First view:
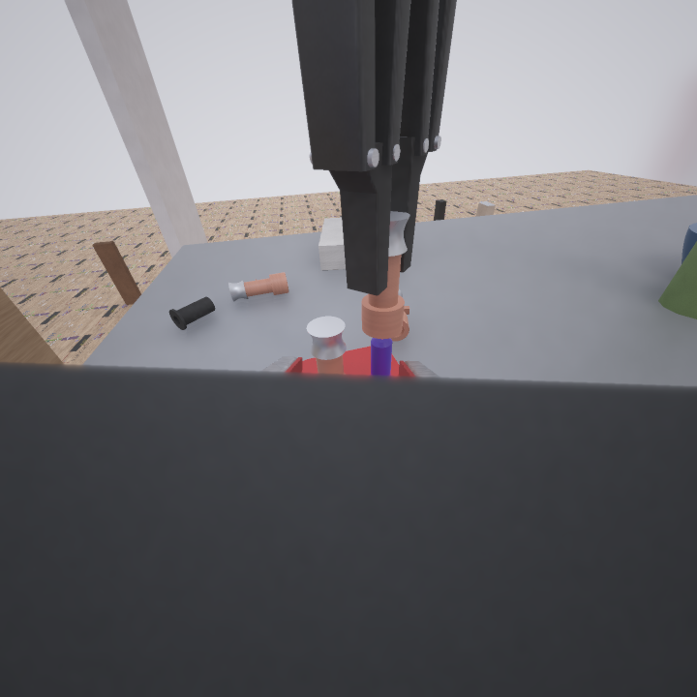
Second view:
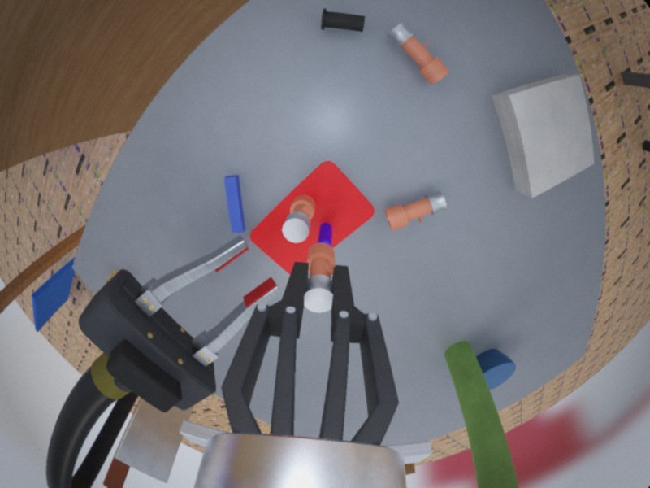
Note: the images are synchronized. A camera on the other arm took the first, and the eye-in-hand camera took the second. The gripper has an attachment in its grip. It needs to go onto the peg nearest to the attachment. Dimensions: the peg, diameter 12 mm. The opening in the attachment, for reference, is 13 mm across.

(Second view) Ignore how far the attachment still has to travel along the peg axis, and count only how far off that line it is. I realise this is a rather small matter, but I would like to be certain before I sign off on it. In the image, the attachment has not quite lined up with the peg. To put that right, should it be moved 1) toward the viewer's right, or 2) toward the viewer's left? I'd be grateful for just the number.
1
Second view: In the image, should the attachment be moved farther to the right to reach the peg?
Yes
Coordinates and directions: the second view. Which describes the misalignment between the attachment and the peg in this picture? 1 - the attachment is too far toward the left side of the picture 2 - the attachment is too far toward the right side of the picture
1
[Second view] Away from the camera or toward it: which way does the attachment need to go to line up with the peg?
toward
